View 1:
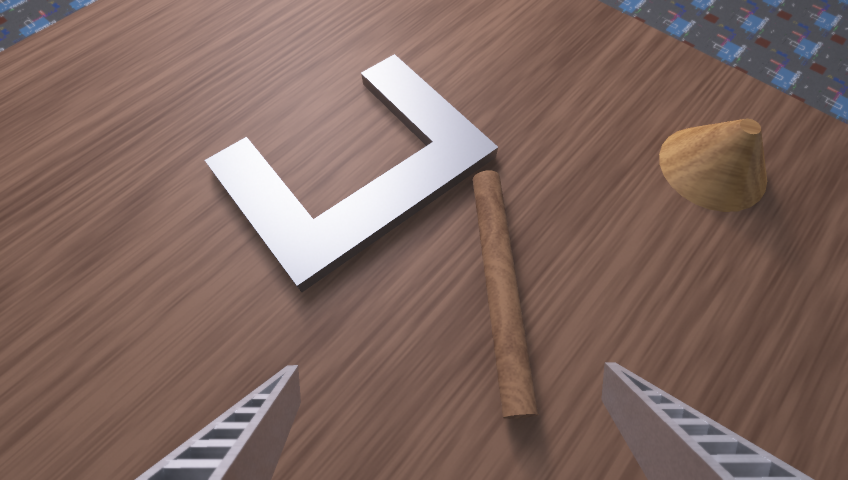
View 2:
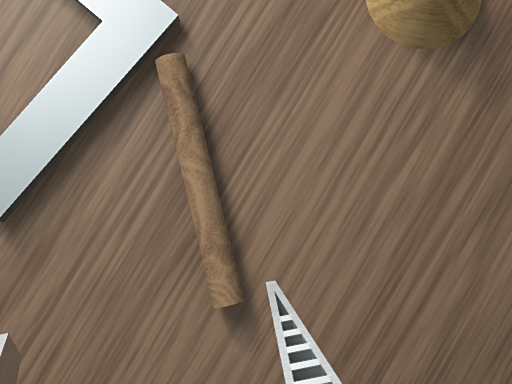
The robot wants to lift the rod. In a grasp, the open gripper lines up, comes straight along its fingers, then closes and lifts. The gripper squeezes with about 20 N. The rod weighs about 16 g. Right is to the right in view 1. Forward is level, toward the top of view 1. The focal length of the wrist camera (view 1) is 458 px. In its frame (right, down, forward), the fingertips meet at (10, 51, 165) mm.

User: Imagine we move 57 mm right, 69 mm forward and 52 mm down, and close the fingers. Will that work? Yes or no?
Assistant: Yes

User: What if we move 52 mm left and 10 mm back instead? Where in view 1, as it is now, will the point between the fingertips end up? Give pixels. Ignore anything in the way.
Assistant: (303, 411)

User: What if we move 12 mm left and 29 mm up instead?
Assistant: (418, 365)

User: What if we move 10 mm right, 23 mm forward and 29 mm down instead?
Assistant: (469, 341)

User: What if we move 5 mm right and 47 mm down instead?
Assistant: (456, 402)

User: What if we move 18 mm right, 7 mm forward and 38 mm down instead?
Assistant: (488, 382)

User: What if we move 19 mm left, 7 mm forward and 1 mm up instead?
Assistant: (397, 362)

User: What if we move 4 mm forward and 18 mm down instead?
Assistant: (448, 380)
